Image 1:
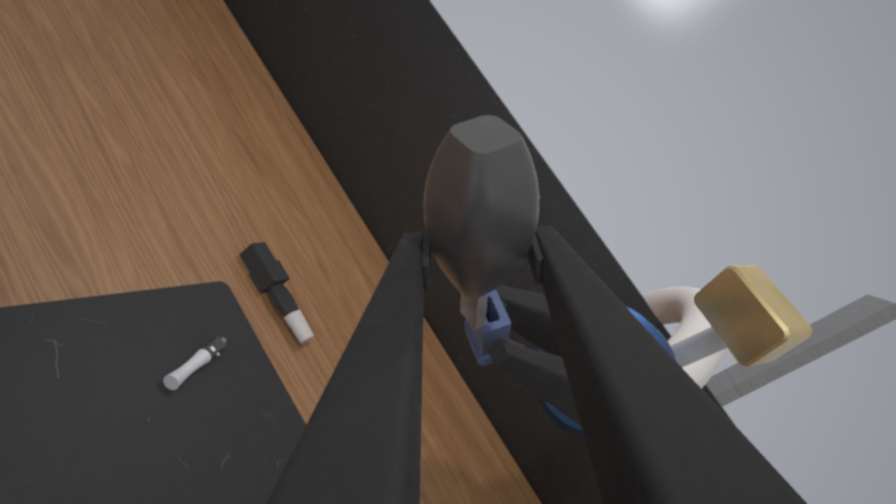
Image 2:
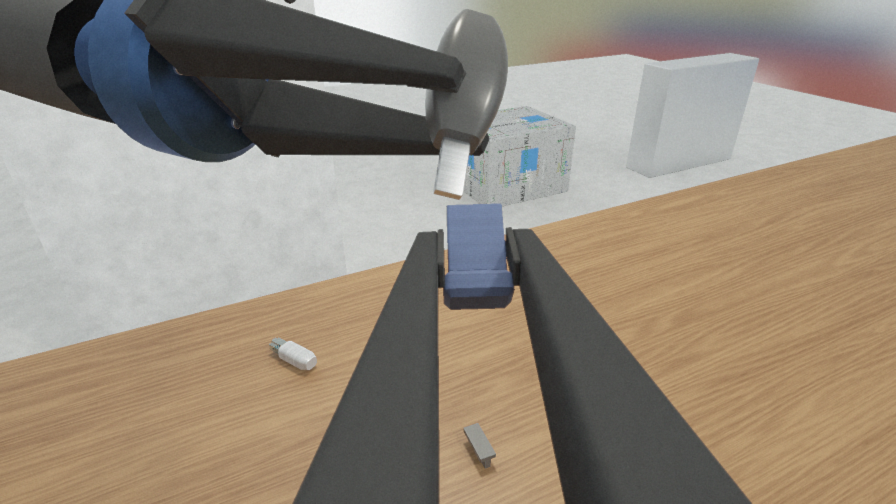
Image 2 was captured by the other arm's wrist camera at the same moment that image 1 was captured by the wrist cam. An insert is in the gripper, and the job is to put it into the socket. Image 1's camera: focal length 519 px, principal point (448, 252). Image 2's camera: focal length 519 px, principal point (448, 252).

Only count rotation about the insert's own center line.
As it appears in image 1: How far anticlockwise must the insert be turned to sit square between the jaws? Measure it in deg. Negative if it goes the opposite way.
-30.9
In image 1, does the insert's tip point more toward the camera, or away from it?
Away
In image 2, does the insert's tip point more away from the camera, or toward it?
Toward
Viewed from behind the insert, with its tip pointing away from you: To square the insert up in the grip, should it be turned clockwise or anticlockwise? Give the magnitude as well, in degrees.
Clockwise, 30.9 deg
